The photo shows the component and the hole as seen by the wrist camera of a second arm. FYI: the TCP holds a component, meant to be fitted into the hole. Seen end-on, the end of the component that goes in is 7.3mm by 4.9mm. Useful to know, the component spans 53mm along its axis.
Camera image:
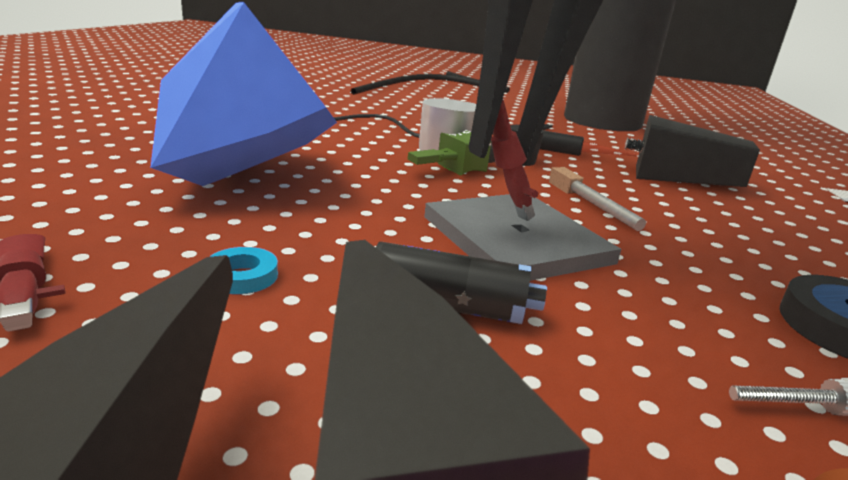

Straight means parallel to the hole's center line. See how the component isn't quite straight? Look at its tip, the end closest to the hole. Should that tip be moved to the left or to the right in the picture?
Left
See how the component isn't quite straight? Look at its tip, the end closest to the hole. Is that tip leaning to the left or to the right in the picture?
Right
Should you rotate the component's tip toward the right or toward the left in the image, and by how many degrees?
Toward the left, 23°
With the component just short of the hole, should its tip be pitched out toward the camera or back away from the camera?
Out toward the camera
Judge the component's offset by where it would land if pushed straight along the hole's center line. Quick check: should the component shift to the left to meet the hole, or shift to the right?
It should shift to the left.
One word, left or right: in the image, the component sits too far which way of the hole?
right
